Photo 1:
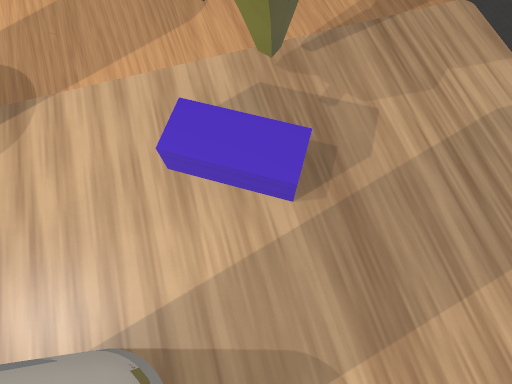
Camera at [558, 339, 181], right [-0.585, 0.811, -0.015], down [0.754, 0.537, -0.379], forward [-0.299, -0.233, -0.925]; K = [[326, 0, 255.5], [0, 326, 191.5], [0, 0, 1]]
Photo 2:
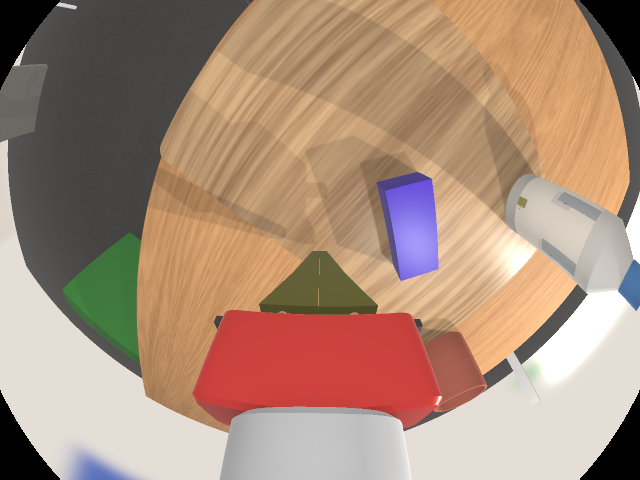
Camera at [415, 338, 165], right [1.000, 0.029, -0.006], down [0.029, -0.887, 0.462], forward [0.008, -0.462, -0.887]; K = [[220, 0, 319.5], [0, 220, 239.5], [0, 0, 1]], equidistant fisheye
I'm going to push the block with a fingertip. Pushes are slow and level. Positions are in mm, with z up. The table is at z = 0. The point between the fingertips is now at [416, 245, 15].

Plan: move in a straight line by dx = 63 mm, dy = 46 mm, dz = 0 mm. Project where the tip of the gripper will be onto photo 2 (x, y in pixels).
[405, 205]

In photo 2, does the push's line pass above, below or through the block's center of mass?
Above it

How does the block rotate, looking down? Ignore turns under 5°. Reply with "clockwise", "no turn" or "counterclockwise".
clockwise

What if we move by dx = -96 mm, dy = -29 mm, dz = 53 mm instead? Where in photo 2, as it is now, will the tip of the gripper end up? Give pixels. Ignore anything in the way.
[192, 318]

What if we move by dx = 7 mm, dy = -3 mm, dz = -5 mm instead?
[328, 255]

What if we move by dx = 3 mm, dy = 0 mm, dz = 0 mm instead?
[323, 256]

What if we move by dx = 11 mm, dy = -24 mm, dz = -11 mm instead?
[331, 272]
